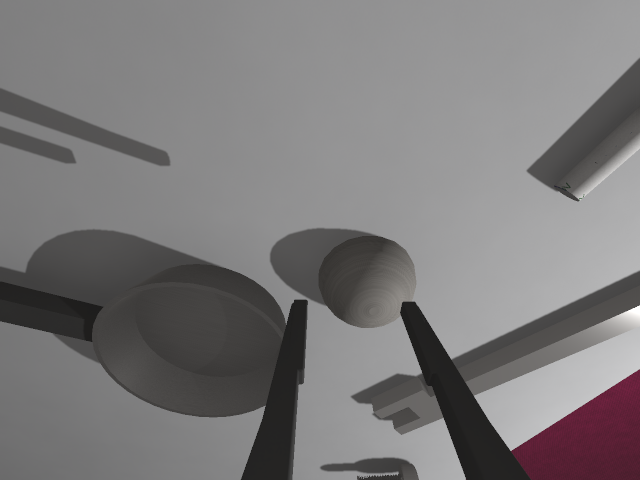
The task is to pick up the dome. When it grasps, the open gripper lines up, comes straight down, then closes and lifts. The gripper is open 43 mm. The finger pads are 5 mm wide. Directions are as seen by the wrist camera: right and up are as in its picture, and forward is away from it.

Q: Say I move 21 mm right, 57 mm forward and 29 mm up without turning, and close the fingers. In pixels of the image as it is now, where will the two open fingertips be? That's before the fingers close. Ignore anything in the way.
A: [343, 241] and [407, 243]

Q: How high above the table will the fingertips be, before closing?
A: 12 mm

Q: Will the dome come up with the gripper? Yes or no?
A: No

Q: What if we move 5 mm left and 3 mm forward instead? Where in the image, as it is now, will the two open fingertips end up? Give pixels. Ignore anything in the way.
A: [296, 304] and [387, 305]

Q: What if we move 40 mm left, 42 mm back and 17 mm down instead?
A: [170, 393] and [310, 395]

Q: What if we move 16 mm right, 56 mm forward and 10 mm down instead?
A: [335, 300] and [399, 301]
